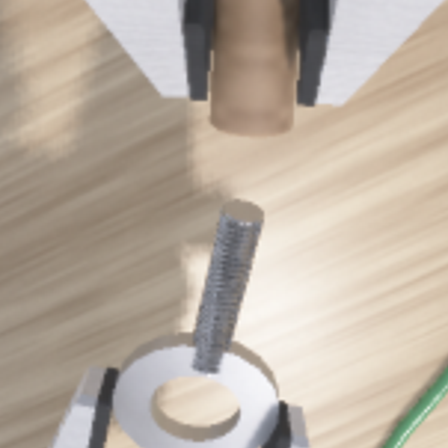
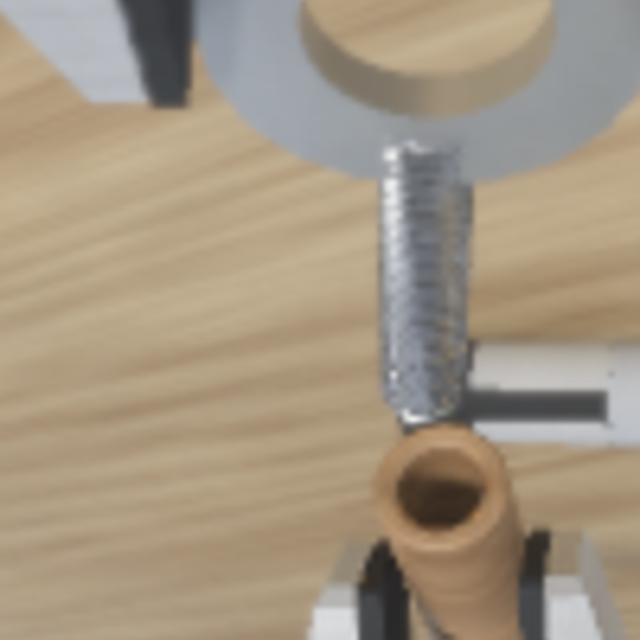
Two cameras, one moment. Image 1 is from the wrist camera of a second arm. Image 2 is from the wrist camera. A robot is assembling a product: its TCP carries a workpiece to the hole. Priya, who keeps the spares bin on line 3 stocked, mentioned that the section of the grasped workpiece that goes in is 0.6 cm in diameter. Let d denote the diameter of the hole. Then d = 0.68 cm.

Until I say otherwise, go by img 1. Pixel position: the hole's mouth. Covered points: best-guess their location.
(251, 126)
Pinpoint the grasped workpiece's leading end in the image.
(243, 210)
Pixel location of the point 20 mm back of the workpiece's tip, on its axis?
(215, 326)
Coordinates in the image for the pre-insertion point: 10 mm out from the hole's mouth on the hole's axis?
(247, 201)
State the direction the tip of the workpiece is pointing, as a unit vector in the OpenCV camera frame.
[0.15, -0.83, -0.54]
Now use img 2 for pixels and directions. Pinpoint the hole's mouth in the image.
(440, 484)
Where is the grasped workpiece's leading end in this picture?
(421, 388)
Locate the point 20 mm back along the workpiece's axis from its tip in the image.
(425, 195)
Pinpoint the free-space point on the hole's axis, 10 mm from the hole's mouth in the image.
(420, 427)
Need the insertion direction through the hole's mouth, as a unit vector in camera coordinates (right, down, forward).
[0.21, 0.45, 0.87]
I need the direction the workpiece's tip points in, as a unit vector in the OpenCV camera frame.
[0.05, 0.60, 0.80]
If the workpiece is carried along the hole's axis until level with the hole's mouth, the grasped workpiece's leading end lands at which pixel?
(445, 460)
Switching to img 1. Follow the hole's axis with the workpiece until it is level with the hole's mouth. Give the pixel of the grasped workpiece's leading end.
(248, 122)
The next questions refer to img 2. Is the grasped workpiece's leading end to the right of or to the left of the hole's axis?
Right
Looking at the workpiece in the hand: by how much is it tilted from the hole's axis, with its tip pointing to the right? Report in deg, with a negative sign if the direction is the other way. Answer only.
-11.4
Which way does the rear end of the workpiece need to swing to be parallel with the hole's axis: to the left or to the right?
Left
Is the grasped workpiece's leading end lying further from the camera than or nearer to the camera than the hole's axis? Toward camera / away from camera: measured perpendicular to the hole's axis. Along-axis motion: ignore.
Further
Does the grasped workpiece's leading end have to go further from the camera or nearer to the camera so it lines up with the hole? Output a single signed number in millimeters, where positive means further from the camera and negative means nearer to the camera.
-1.7
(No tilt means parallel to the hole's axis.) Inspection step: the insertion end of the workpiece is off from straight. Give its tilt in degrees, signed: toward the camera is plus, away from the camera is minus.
6.8°
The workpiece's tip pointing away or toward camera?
toward
